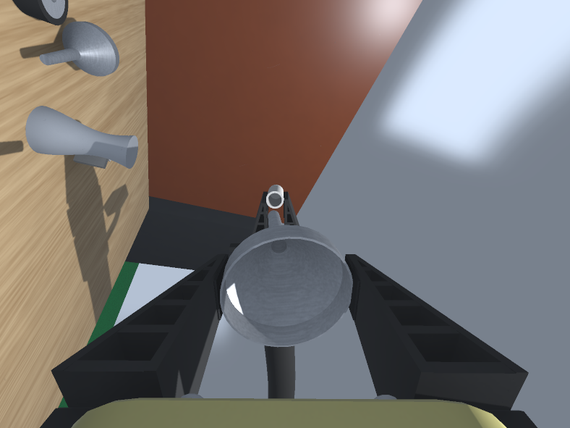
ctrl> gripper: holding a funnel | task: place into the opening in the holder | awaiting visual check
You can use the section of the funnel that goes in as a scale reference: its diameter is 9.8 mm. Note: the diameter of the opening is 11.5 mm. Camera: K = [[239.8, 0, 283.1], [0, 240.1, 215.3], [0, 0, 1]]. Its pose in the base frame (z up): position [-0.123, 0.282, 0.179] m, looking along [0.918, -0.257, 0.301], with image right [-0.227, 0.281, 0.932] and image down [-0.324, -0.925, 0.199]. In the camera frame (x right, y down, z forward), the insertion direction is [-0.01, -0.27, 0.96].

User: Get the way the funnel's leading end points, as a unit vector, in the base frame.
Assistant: [0.99, 0.06, 0.11]

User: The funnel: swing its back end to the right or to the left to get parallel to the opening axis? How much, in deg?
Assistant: 5 degrees left

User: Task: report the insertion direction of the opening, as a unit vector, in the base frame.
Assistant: [0.97, 0.00, 0.23]

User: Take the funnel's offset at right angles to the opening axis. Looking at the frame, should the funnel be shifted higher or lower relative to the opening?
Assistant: Higher

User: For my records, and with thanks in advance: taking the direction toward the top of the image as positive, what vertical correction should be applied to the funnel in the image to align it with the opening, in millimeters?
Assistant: +3.9 mm

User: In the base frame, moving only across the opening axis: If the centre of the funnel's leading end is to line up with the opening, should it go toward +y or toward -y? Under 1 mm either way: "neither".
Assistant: +y

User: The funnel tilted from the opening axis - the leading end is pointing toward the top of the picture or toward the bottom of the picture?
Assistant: up

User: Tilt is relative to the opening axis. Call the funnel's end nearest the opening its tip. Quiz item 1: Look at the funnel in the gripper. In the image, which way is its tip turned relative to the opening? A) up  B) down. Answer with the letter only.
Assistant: A

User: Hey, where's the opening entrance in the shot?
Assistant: (274, 199)

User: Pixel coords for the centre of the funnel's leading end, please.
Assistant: (273, 215)

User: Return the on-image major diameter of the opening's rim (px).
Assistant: 14

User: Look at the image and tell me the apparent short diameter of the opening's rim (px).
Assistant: 13

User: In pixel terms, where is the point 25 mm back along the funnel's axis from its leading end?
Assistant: (276, 230)

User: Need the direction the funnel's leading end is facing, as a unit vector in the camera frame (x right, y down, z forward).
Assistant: [-0.10, -0.35, 0.93]

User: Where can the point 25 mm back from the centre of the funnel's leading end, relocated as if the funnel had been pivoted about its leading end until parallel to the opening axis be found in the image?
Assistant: (272, 226)

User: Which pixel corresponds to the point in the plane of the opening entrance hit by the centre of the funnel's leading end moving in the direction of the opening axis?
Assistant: (275, 204)
